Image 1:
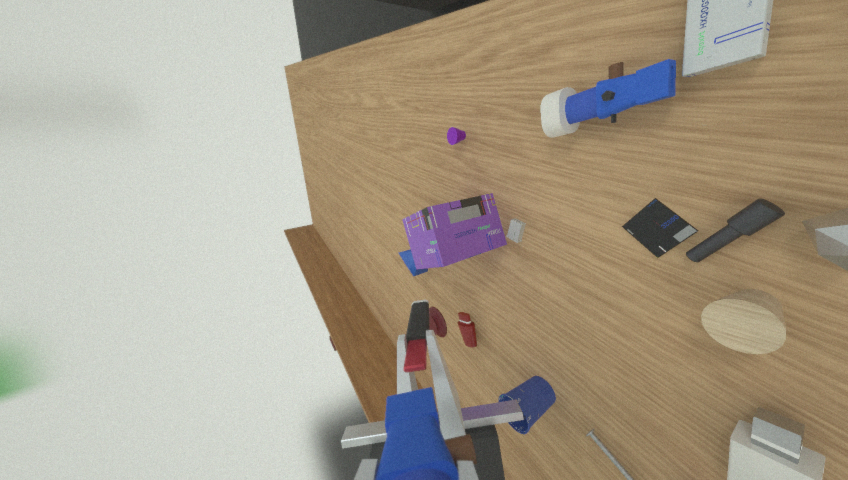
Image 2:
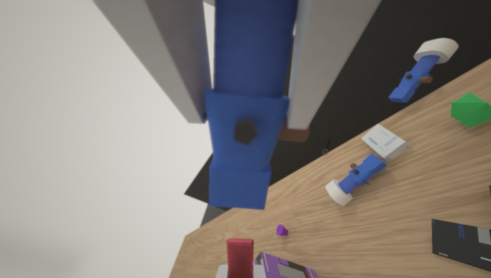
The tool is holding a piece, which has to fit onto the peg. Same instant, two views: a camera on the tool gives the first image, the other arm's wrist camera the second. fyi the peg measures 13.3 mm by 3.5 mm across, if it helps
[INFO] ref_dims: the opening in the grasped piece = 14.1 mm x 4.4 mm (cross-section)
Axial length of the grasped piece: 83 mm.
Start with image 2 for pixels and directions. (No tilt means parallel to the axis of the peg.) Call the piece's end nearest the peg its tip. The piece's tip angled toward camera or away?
away

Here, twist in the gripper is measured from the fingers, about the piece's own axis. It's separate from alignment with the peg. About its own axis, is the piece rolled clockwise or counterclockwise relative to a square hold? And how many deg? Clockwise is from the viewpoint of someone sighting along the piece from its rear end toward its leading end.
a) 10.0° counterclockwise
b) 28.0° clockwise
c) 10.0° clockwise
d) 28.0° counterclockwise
a

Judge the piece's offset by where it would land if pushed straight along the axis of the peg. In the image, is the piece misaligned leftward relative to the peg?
Yes

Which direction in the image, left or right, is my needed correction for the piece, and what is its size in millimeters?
Right, 0.8 mm

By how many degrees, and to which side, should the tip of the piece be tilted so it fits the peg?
5.2° to the right

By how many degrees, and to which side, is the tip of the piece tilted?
5.2° to the left

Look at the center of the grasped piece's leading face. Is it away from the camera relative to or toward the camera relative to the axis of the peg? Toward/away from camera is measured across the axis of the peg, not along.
Toward

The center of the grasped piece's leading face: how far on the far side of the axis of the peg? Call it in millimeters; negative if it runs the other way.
-1.9
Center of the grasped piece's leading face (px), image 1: (411, 403)
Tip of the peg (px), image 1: (414, 369)
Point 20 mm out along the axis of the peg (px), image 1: (413, 390)
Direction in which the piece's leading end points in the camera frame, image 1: [-0.09, -0.06, 0.99]
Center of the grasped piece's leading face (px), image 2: (237, 197)
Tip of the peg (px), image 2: (240, 240)
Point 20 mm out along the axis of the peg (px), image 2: (239, 207)
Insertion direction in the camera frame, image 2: [0.00, 0.94, 0.34]
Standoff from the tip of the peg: 26.8 mm
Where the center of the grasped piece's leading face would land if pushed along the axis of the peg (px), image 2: (238, 244)
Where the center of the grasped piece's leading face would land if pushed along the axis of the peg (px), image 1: (414, 372)
